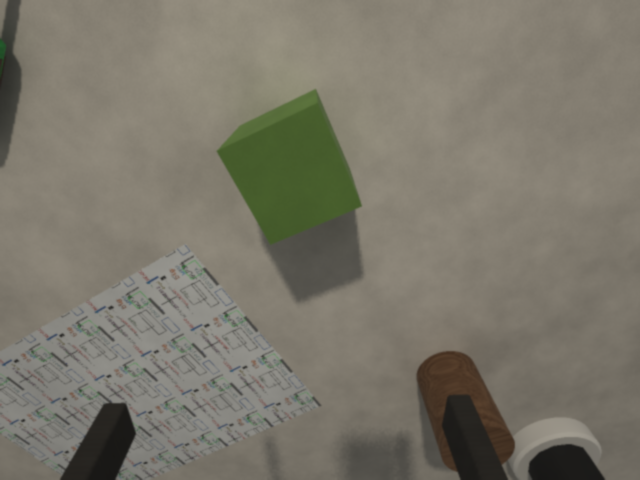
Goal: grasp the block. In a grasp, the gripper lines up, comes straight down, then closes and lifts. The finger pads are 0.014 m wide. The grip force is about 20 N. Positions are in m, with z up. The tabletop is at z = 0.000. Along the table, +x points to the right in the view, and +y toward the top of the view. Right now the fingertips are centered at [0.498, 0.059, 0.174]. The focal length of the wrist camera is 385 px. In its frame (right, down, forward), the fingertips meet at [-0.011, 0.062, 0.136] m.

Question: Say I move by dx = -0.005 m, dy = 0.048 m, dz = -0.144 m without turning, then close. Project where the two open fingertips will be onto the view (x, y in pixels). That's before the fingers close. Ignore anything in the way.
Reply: [202, 170] and [376, 167]

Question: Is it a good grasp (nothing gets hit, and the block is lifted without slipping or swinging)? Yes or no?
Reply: Yes

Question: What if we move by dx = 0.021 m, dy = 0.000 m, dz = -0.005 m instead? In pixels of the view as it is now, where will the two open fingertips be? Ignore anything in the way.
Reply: [196, 406] and [497, 399]

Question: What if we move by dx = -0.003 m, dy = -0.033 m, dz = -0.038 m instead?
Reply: [174, 397] and [403, 392]

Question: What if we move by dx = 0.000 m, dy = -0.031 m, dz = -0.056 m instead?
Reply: [190, 366] and [402, 361]

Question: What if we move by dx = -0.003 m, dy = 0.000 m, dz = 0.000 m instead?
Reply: [123, 418] and [435, 410]

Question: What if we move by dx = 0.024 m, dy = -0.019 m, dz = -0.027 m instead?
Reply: [223, 394] and [473, 388]

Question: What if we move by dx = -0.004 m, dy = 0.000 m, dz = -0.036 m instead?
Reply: [157, 348] and [410, 342]

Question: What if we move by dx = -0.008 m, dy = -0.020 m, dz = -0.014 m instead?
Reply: [138, 422] and [407, 416]

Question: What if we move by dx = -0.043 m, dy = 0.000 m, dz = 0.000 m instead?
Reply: [8, 420] and [323, 412]
